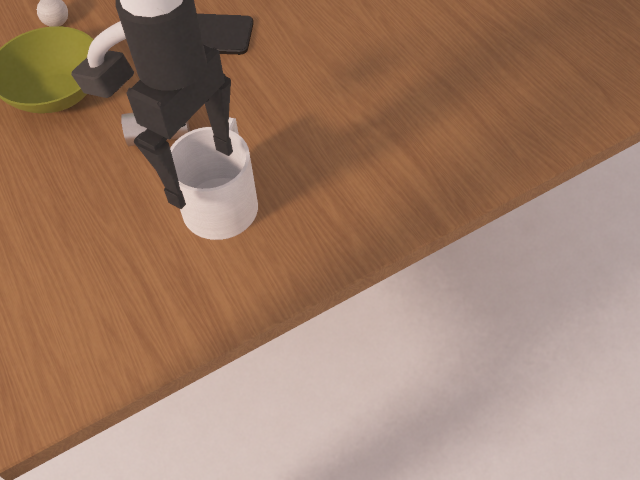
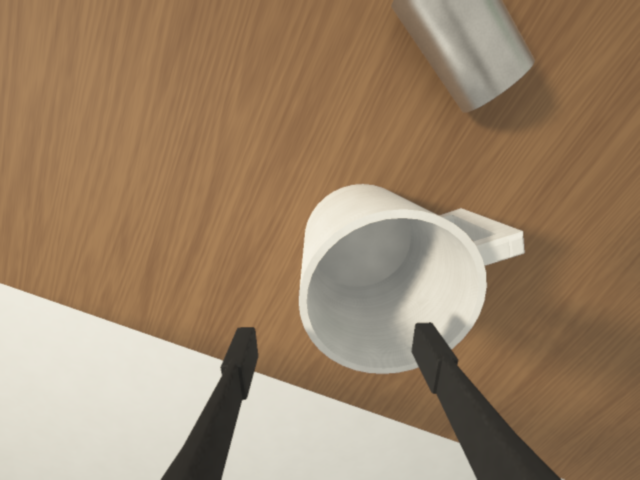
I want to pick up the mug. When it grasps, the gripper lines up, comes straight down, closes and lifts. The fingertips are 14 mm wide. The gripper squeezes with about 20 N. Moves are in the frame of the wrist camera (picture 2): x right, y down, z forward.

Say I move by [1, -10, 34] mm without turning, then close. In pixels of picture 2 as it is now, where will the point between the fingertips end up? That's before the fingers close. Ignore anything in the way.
[333, 300]

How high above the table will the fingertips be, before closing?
60 mm

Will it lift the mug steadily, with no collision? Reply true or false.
true
